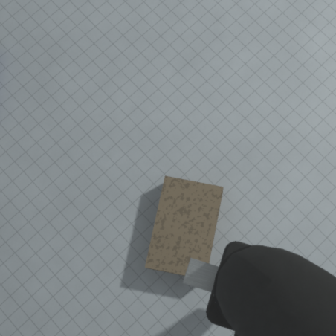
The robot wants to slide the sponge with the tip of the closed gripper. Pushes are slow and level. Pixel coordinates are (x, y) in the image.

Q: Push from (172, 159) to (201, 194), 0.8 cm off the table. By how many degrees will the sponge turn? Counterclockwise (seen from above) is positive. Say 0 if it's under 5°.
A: -12
